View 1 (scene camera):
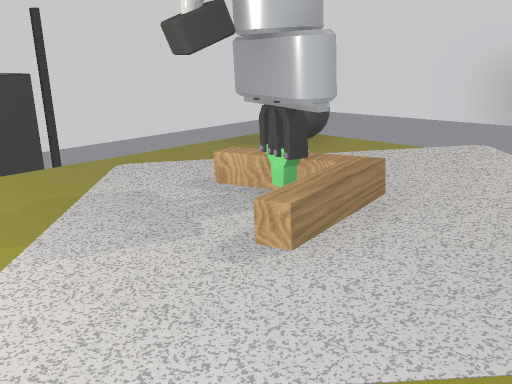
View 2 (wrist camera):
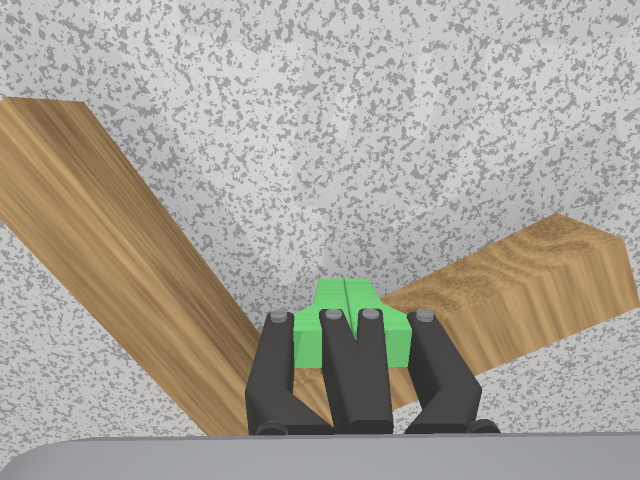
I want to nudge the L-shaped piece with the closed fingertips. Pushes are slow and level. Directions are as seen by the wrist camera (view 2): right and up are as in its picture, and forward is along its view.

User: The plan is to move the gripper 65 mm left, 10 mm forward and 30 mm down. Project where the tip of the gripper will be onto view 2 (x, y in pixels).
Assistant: [176, 364]

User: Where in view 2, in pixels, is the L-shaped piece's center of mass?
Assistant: [294, 317]

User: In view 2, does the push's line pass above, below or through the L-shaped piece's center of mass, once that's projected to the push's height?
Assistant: Through it

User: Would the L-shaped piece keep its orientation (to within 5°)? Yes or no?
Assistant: Yes
